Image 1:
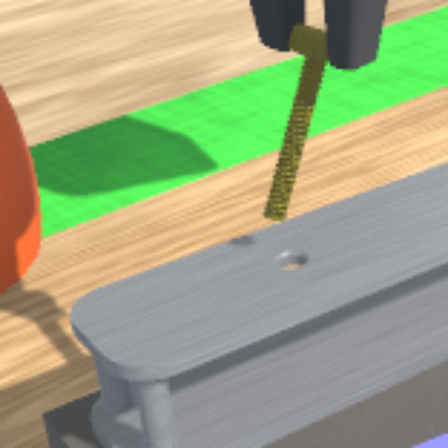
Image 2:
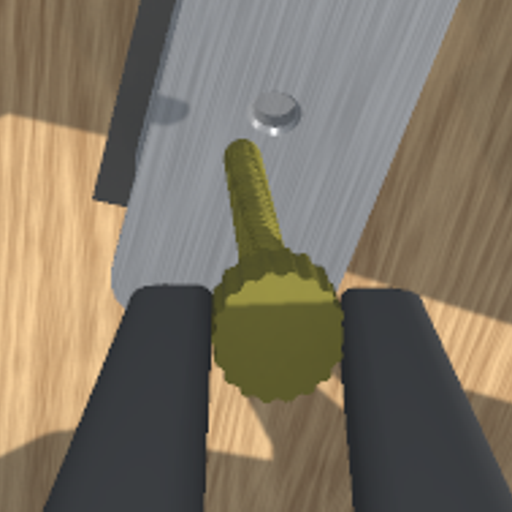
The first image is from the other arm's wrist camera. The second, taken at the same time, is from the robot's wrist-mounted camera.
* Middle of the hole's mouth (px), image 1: x=291, y=259
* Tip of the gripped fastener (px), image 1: x=274, y=217
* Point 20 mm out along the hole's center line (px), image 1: x=280, y=151
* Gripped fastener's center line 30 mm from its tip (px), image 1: x=319, y=45
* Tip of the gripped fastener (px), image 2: x=242, y=156
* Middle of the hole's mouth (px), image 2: x=274, y=113
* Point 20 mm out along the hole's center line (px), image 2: x=271, y=259
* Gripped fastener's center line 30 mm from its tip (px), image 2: x=275, y=322
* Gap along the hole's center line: 7.0 mm
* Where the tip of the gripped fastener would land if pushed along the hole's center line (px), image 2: x=245, y=111
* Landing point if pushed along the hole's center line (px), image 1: x=277, y=253
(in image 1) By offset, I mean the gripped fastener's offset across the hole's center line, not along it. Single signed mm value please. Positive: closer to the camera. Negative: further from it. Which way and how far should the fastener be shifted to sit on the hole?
2.5
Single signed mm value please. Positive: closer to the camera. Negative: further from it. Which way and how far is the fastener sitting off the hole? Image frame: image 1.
-2.5
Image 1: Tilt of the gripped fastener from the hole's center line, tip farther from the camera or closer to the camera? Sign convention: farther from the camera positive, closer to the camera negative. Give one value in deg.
-9
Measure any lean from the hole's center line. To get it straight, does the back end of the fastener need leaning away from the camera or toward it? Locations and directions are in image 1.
Toward the camera
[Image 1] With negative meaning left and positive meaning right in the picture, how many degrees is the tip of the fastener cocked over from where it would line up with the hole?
-20°
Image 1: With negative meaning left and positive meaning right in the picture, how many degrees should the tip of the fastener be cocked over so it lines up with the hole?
20°
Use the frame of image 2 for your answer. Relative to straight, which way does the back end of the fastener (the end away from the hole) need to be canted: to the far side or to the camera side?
Far side
